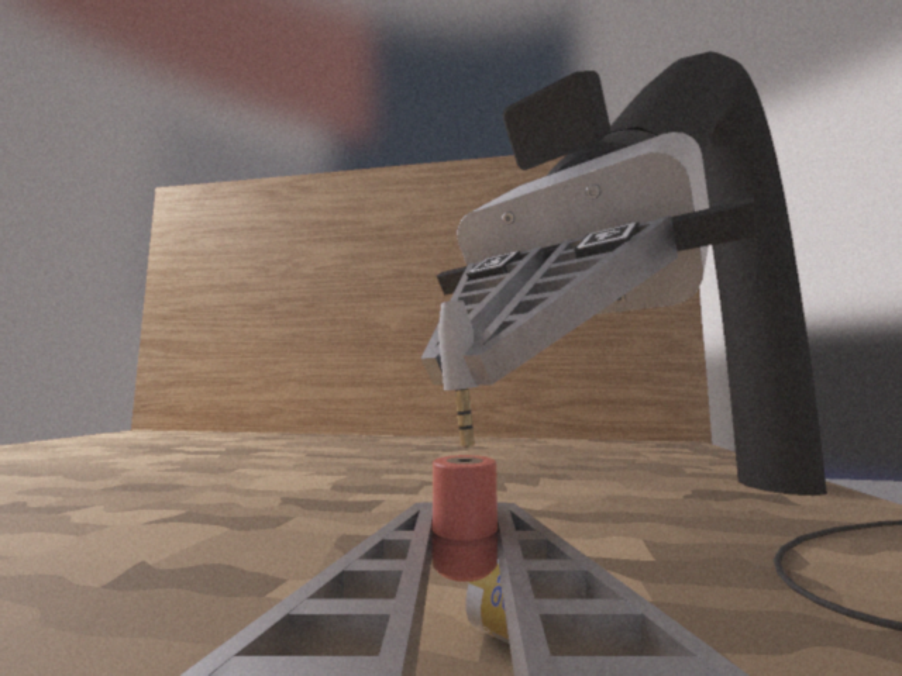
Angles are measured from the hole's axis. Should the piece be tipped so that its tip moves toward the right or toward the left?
Its tip should move toward the left.
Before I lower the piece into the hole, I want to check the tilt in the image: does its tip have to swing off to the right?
No
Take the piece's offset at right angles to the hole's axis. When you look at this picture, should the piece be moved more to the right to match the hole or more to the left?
left
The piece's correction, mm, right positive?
-0.7 mm
